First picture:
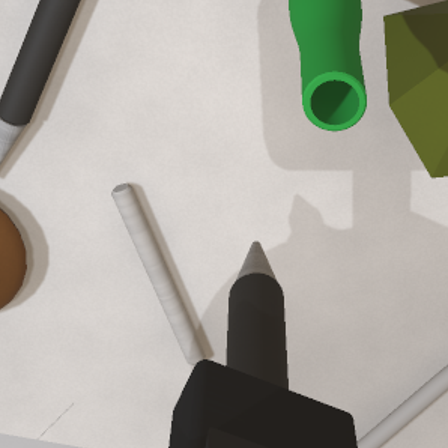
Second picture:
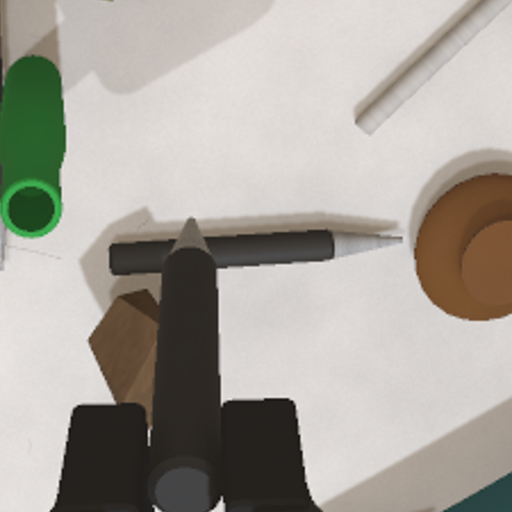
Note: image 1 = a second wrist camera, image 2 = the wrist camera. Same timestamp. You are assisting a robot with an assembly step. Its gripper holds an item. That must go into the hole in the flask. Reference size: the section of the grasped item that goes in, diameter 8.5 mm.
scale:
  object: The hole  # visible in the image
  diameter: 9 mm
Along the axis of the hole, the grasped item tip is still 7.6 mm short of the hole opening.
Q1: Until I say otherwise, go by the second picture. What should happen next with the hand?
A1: Tilt the item's tail end 8 deg right, pivoting on its tip. Move the item 29.0 mm left and 5.7 mm to the near side. Then guide it straight in.
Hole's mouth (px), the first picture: (334, 102)
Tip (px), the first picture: (256, 245)
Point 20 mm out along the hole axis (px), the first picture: (339, 152)
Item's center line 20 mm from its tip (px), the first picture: (256, 290)
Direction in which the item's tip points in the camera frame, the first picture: [-0.11, -0.41, 0.90]
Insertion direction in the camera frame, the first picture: [-0.09, -0.54, 0.84]
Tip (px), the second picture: (191, 221)
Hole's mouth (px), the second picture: (31, 209)
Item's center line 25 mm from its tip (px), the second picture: (189, 278)
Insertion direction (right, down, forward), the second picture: [-0.25, -0.36, 0.90]
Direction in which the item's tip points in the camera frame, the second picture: [-0.11, -0.41, 0.90]
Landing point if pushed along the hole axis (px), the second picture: (186, 208)
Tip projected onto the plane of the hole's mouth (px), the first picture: (256, 224)
